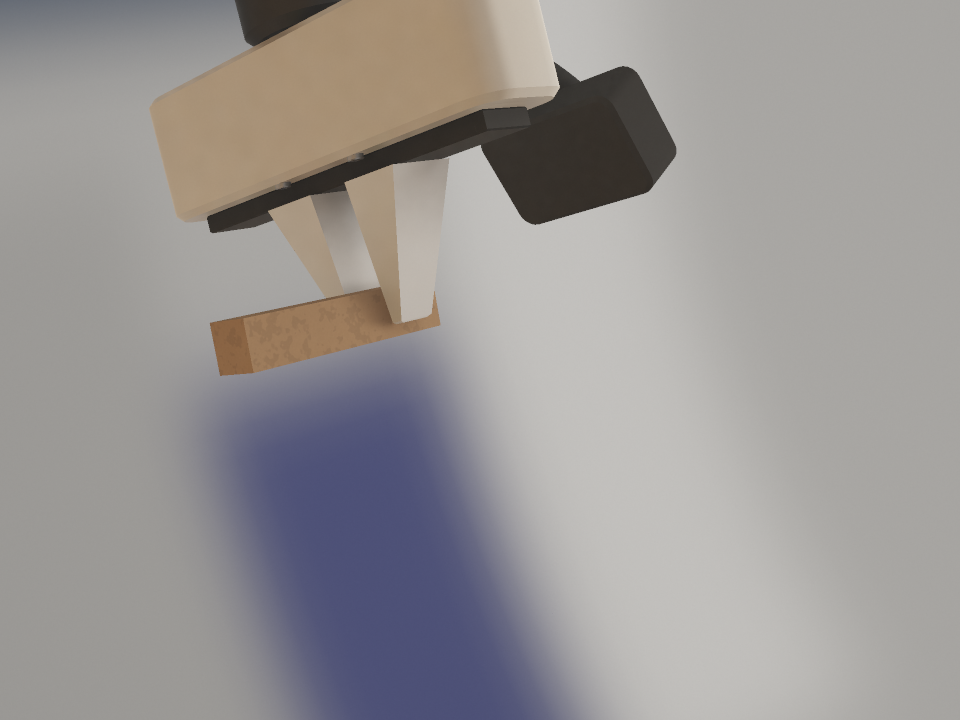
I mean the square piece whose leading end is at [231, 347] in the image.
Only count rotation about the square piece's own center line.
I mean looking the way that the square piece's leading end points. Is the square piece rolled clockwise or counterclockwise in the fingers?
Counterclockwise
